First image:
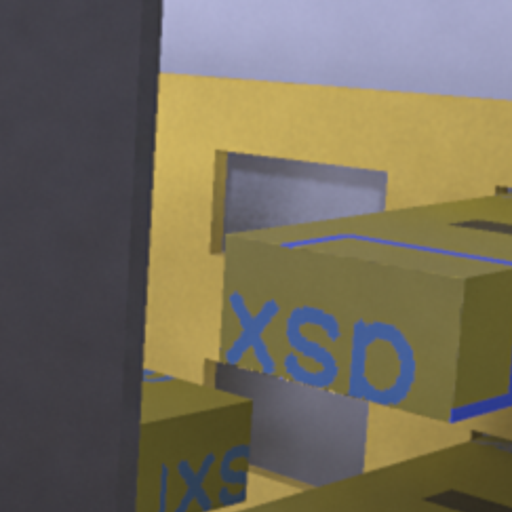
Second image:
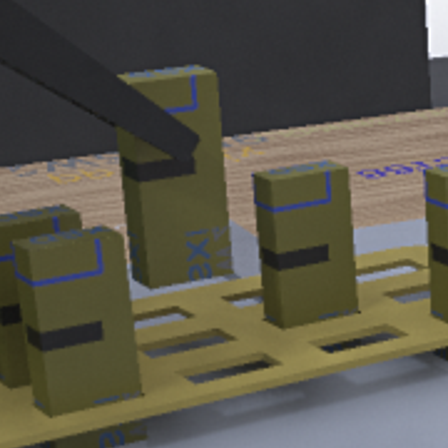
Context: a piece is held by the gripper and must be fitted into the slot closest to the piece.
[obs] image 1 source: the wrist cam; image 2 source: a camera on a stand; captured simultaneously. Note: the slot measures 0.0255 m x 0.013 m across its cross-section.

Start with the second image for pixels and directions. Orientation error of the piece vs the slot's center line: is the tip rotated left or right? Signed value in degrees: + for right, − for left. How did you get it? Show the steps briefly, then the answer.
Tip at [183, 276]
50 mm back along its center line: [165, 89]
If it were straight, that would be at [162, 88]
The difference has a component of 2.4 px right
At about 4.0 px/mm, that's 2.4 / 4.0 = 0.6 mm
Its rear end leans asin(0.6 / 50) = 1° that way, so its tip points left
Answer: -1
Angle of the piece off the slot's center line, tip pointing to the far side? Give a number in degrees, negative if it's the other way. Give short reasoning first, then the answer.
If it were straight, the piece would be seen about 74° from end-on
It's seen about 73° from end-on
Its rear end leans 74 - 73 = 1° to the near side, so its tip points to the far side
Answer: 1
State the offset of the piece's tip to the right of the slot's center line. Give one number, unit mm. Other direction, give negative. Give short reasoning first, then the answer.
Tip at [183, 276], slot at [185, 342]
Gap along the axis ≈ 19.9 mm
Pushed straight in, it lands at [190, 347]
Its miss has a component of 4.4 px right
Scale that way ≈ 3.76 px/mm
Offset = 4.4 / 3.76 = 1.2 mm
Answer: 1.2
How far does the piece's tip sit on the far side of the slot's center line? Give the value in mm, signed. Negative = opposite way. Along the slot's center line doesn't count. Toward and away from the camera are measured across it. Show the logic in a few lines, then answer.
The second image: tip at [183, 276], slot at [185, 342]
The first image: tip at [169, 425], slot at [279, 430]
Let g be the gap along the axis, d the offset away from the second image's camera, and s the offset to the right in the second image
s ≈ 1.2 mm
In the second image it looks 17.6 mm out along the axis: 0.95 g + 0.31 d = 17.6
In the first image it looks -3.7 mm across the axis (down is positive): 0.66 d - 0.75 s = -3.7
Solving: g = 19.9 mm, d = -4.2 mm
Answer: -4.2
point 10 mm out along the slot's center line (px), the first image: [223, 444]
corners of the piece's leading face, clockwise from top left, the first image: [99, 355], [253, 399], [246, 501], [95, 447]
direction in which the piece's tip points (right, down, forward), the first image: [0.79, -0.13, 0.59]
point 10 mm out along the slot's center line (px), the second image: [181, 307]
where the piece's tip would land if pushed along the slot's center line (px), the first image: [285, 396]
